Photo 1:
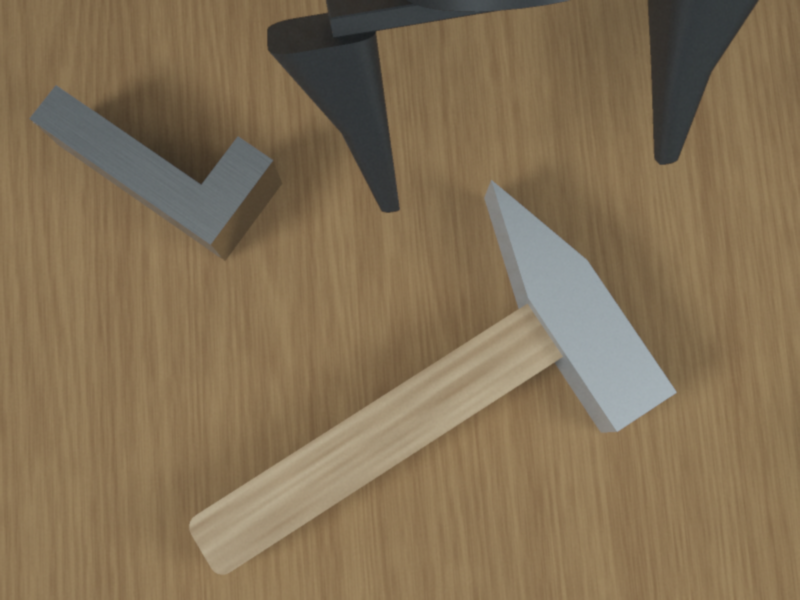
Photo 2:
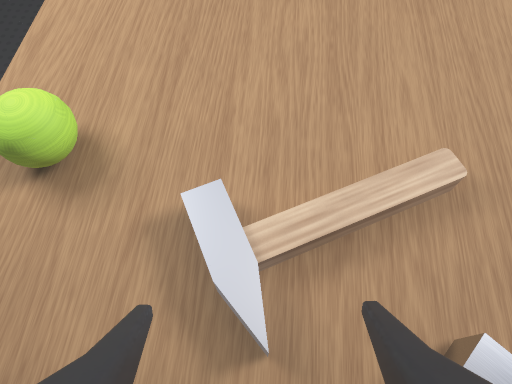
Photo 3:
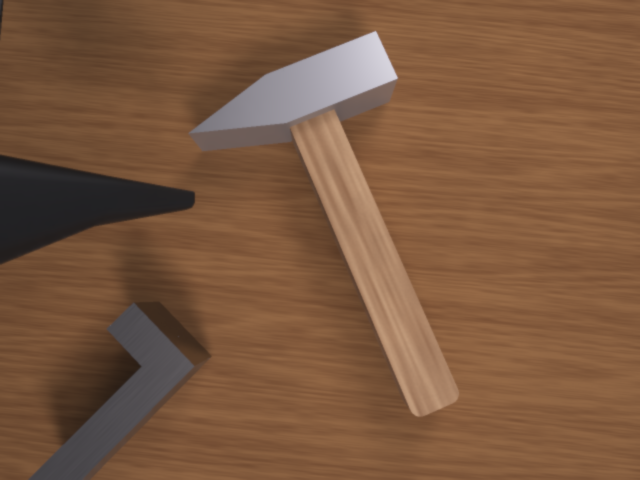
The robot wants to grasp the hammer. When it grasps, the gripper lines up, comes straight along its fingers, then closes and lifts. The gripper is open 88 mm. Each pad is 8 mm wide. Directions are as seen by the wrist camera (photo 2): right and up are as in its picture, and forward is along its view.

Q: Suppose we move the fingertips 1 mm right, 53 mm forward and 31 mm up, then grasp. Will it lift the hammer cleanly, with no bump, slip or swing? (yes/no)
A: no
